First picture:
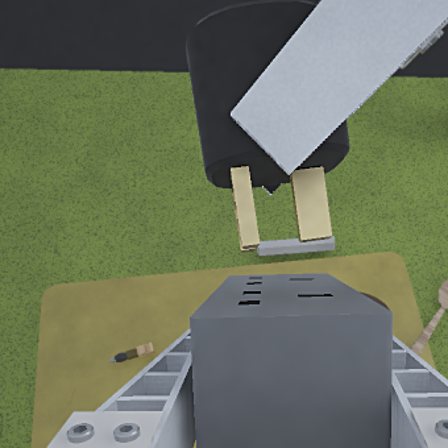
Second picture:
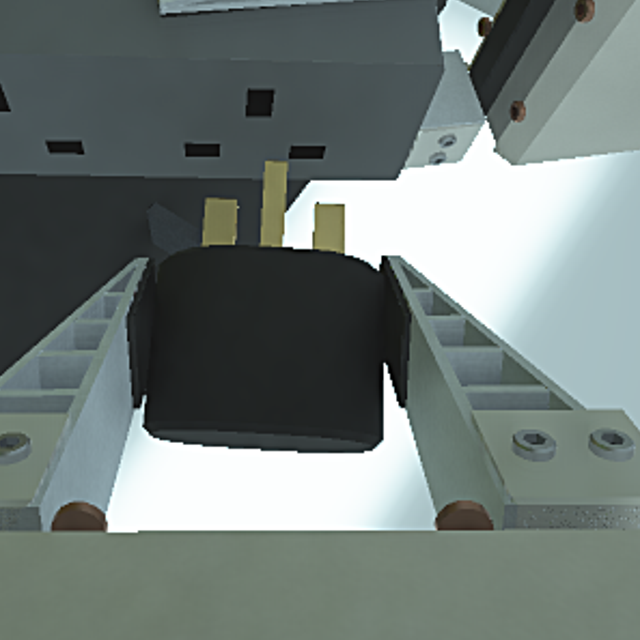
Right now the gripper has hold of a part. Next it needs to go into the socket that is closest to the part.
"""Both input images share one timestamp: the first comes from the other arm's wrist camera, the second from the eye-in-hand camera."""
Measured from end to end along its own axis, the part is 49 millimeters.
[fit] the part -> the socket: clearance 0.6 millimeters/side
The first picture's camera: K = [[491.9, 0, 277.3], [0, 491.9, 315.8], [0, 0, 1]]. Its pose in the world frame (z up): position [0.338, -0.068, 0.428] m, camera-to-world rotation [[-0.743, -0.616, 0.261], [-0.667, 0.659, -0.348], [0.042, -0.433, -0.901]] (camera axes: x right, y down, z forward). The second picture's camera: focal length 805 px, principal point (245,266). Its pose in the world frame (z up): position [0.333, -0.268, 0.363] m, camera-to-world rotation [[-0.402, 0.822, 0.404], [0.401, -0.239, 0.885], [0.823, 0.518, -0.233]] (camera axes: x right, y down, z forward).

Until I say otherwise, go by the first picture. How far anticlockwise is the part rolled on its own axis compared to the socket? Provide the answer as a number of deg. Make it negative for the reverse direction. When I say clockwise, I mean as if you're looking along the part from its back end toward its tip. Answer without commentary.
+4
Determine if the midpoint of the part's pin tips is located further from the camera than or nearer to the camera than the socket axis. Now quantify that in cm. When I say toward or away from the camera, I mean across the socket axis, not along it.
0.3 cm nearer
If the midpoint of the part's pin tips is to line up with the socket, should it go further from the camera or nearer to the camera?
further
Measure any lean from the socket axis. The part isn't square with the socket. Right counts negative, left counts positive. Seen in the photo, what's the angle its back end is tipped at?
7°
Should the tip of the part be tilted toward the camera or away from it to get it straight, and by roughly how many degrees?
Away from the camera, 3°
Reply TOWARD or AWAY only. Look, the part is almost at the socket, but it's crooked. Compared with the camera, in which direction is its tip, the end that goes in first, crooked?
TOWARD
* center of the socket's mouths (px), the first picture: (286,296)
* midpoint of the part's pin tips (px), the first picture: (286,244)
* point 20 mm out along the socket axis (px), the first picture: (285,219)
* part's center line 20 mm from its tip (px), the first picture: (275,164)
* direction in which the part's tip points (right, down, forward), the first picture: [0.14, 0.98, 0.10]
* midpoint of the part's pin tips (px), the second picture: (276,184)
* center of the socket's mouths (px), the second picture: (257,125)
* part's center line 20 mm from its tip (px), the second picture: (270,283)
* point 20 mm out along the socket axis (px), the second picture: (258,214)
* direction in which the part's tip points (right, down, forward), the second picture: [0.06, -0.95, 0.30]
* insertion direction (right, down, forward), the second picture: [0.00, -0.91, 0.41]
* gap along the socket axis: 1.4 cm
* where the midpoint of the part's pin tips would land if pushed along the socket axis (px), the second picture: (274,125)
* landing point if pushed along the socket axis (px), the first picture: (287,297)
